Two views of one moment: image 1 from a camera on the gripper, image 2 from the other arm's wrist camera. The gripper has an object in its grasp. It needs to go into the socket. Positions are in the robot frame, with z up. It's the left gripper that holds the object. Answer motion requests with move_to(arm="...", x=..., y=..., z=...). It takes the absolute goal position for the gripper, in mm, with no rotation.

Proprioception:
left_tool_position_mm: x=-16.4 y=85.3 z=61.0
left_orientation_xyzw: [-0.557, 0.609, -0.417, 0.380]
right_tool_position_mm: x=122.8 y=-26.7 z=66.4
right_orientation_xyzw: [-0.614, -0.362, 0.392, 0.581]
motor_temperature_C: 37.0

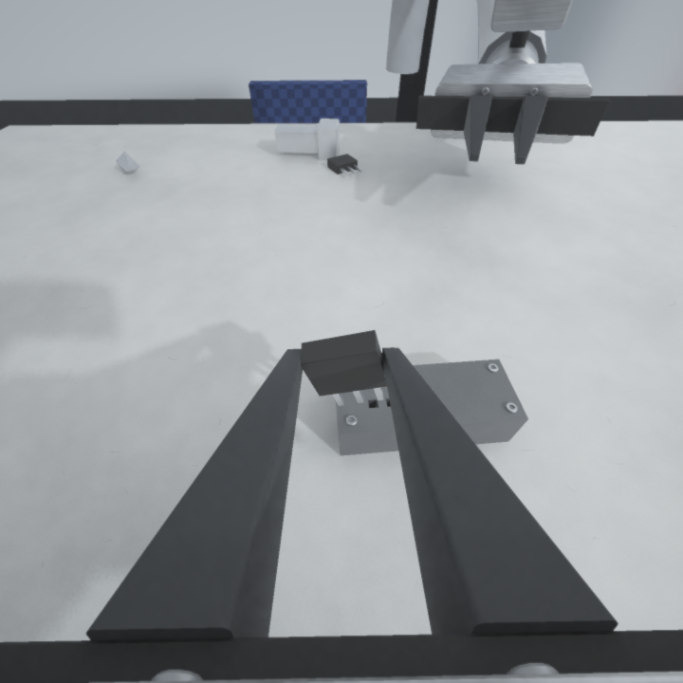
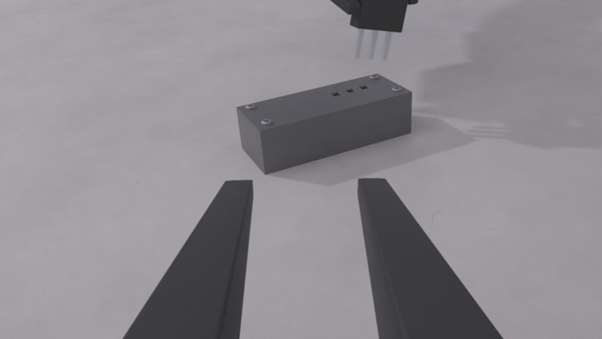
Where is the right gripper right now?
x=122.8 y=-26.7 z=66.4

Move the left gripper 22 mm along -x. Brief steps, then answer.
Now at x=-16.4 y=85.3 z=61.0
Move by x=-22.0 y=0.0 z=0.0
x: -16.4 - 22.0 = -38.4
y: 85.3 + 0.0 = 85.3
z: 61.0 + 0.0 = 61.0
Final answer: move_to(arm="left", x=-38.4, y=85.3, z=61.0)
